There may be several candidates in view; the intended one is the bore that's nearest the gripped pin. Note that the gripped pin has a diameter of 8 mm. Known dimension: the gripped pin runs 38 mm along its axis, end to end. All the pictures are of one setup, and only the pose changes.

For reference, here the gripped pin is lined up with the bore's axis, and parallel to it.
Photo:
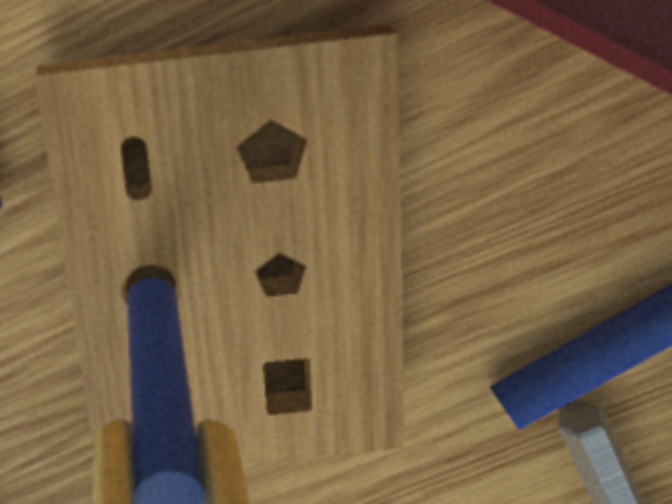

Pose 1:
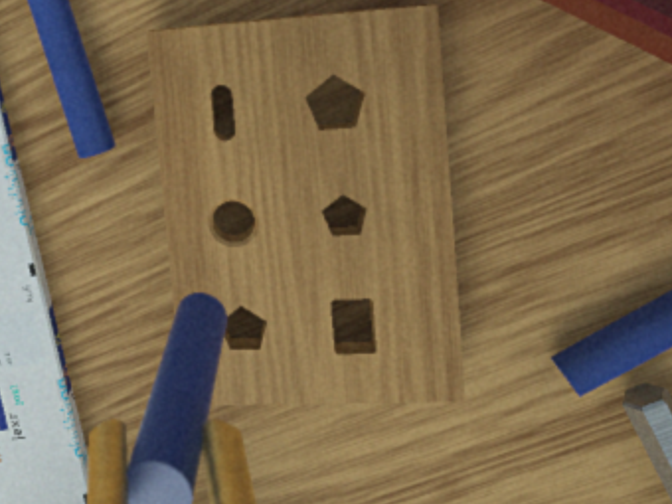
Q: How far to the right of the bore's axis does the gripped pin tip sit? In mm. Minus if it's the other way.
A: -4.1
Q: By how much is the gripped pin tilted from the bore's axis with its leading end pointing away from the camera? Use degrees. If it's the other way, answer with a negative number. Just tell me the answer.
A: -7
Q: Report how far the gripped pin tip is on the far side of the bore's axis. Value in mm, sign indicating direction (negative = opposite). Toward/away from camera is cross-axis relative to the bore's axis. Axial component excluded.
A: 6.0
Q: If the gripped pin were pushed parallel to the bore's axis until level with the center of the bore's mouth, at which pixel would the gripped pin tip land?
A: (209, 250)

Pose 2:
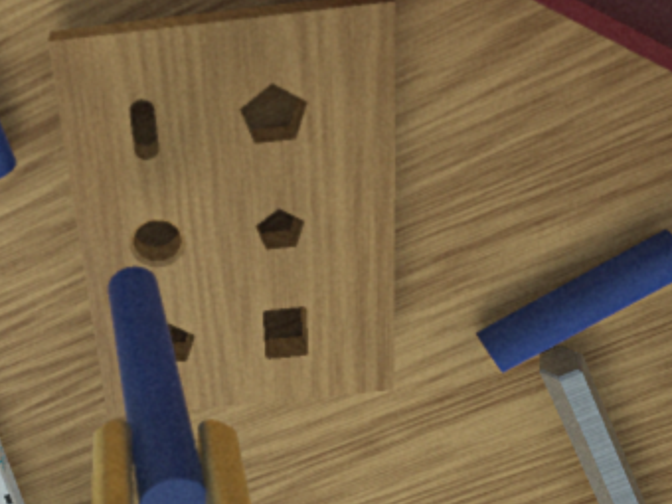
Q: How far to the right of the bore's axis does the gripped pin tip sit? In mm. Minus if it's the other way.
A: -4.5
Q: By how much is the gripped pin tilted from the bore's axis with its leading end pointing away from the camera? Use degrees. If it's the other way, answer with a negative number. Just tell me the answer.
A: -2
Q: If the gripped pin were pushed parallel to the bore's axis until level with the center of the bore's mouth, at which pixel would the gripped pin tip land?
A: (130, 243)

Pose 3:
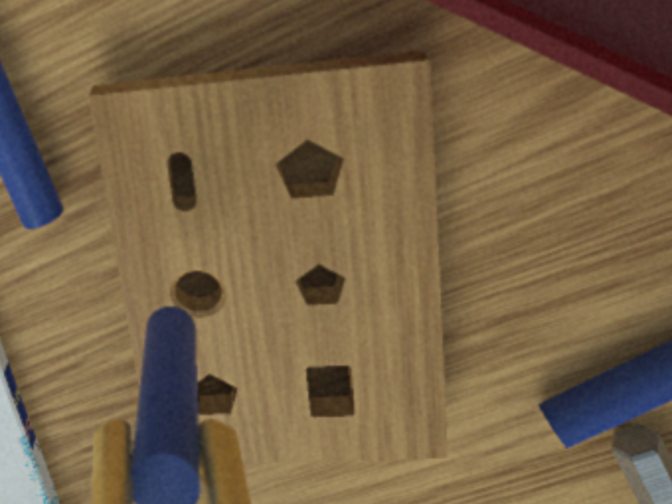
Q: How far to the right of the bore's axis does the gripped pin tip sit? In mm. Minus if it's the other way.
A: -4.1
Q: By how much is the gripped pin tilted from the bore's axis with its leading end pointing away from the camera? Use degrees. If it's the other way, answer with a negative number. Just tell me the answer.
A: 11
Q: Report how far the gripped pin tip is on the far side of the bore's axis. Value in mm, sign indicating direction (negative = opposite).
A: -1.5
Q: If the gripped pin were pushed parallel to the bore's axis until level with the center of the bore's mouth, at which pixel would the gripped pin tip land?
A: (174, 284)

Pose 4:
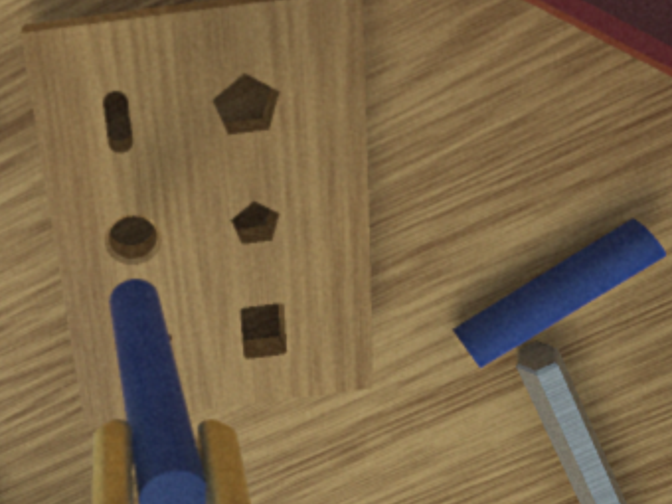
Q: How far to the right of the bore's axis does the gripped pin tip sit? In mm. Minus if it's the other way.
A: -1.0
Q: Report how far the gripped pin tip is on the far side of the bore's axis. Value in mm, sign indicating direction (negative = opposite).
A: 4.4
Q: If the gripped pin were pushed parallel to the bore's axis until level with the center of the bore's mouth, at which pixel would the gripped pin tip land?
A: (129, 263)
